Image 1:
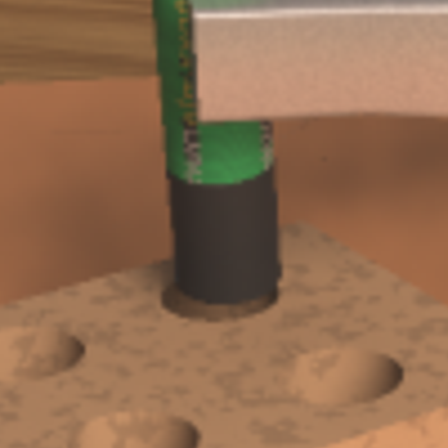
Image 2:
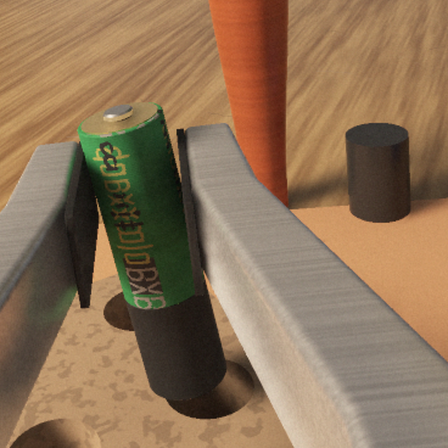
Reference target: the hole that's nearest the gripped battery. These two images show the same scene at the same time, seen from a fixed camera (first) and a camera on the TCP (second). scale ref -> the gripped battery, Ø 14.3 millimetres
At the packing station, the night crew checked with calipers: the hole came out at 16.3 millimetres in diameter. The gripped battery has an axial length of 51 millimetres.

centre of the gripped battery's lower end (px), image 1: [228, 279]
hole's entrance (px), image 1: [219, 295]
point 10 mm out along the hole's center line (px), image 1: [216, 228]
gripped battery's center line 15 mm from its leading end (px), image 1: [221, 181]
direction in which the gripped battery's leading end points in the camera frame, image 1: [0.03, 0.88, 0.47]
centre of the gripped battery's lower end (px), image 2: [188, 374]
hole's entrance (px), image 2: [208, 387]
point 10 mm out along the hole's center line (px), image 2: [202, 340]
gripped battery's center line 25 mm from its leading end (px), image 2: [155, 252]
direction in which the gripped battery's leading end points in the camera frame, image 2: [0.24, 0.93, 0.27]
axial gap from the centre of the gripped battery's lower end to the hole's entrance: 3.9 mm
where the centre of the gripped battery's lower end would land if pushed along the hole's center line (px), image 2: [190, 392]
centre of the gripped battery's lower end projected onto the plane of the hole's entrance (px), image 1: [230, 305]

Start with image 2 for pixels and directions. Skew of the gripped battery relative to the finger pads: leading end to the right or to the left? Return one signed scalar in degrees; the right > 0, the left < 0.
6

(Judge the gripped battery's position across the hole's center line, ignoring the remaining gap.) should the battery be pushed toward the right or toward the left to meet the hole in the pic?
toward the right

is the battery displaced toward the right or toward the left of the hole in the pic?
toward the left

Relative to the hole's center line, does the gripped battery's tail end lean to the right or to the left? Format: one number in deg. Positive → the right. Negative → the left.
-6

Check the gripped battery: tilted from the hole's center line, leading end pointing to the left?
no

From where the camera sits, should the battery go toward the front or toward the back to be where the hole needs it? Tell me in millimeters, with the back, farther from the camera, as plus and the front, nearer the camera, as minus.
+0.9 mm

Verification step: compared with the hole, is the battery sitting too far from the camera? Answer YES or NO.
NO

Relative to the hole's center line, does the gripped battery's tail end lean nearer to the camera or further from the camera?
further

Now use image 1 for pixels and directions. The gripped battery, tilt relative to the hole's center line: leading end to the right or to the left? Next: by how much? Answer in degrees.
1° right
